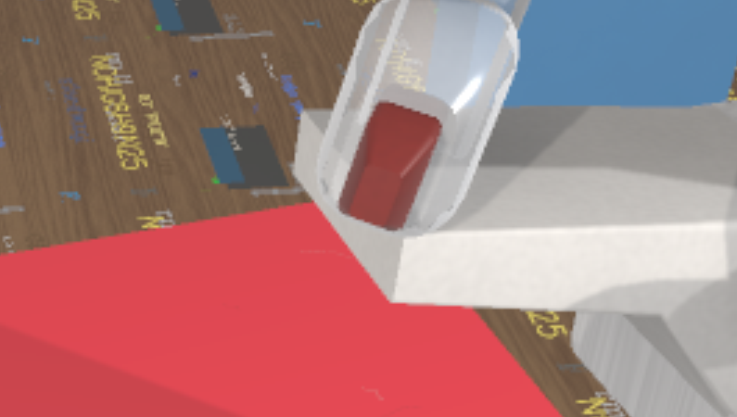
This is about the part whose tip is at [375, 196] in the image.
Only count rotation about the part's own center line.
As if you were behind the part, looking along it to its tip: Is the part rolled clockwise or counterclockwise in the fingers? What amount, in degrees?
10° counterclockwise

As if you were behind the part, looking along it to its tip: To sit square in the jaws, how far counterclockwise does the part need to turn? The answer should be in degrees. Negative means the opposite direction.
-10
